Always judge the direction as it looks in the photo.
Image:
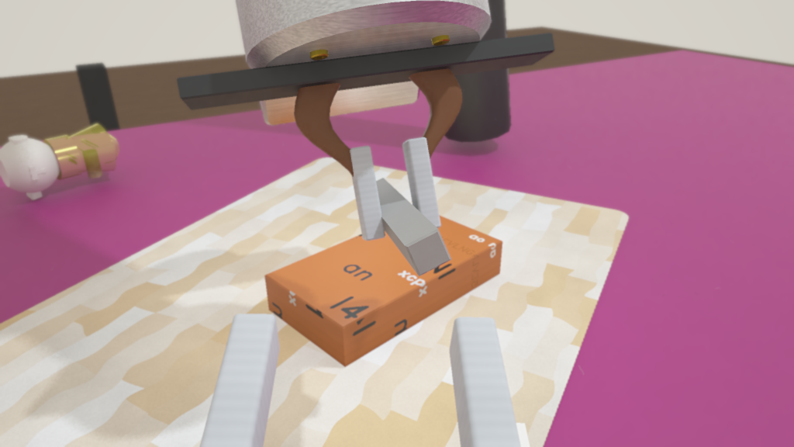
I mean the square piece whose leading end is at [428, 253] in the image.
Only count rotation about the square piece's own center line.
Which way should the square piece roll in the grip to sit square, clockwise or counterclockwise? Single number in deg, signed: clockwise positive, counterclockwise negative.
17
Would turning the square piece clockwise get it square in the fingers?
Yes
